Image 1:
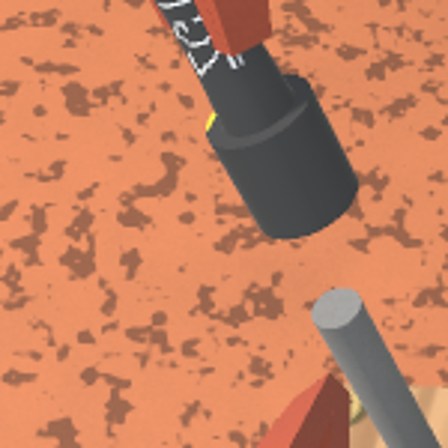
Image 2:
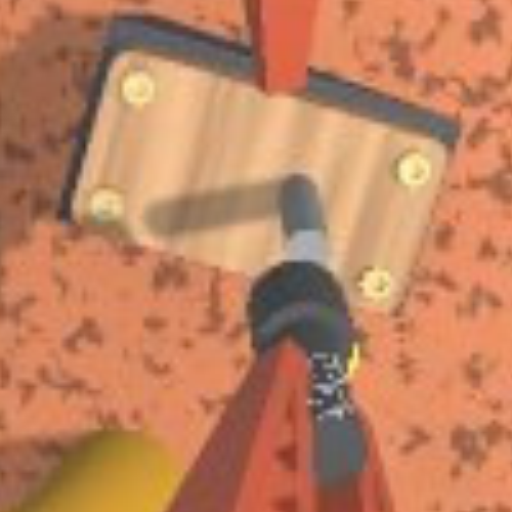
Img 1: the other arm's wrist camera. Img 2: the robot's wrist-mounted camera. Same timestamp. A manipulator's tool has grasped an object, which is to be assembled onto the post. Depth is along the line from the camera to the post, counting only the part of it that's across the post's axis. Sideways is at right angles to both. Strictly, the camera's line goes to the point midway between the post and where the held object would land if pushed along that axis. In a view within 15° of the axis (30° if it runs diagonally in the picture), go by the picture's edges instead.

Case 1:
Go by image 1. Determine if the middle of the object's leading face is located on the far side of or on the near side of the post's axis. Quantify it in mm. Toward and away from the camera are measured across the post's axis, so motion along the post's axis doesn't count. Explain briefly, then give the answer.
Image 1: leading end at (309, 203), post at (336, 308)
Image 2: leading end at (296, 305), post at (308, 252)
Let g be the gap along the axis, d the offset away from image 1's camera, and s the offset to the right in image 1
s ≈ 3.2 mm
In image 1 it looks 12.1 mm out along the axis: 0.71 g + 0.7 d - 0.01 s = 12.1
In image 2 it looks 6.5 mm out along the axis: 0.25 g + 0.94 d + 0.21 s = 6.5
Solving: g = 14.9 mm, d = 2.2 mm
=> far side, 2.2 mm
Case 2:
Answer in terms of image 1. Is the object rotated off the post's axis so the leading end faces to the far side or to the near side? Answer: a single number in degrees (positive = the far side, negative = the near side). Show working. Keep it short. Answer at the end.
If it were straight, the object would be seen about 49° from end-on
It's seen about 58° from end-on
Its rear end leans 58 - 49 = 9° to the far side, so its leading end points to the near side
=> -9
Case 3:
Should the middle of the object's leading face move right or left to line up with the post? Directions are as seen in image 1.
left
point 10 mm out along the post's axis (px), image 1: (306, 255)
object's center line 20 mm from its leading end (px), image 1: (232, 63)
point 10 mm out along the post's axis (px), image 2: (311, 271)
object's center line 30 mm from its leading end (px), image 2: (320, 415)
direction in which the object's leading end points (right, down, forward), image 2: [-0.10, -0.41, 0.91]
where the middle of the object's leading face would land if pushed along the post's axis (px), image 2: (292, 275)
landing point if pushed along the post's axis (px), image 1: (352, 284)
